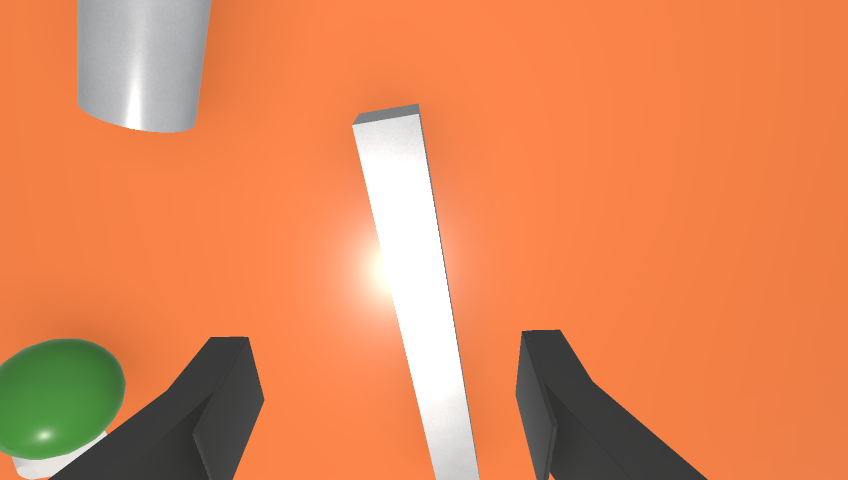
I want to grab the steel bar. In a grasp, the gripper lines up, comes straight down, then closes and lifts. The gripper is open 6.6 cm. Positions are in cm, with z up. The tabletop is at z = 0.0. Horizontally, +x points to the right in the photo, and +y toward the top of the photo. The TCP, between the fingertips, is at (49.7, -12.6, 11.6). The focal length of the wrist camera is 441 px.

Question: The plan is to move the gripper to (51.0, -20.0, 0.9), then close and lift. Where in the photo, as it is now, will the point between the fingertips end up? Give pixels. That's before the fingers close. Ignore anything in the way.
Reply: (428, 328)

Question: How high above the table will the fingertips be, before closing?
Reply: 0.9 cm

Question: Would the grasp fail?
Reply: No

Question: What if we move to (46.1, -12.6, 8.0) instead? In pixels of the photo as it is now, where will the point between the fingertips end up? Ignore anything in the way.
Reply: (282, 287)

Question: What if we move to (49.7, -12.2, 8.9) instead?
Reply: (392, 292)

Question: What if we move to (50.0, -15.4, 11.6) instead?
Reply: (401, 441)

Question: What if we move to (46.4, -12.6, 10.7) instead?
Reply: (265, 343)
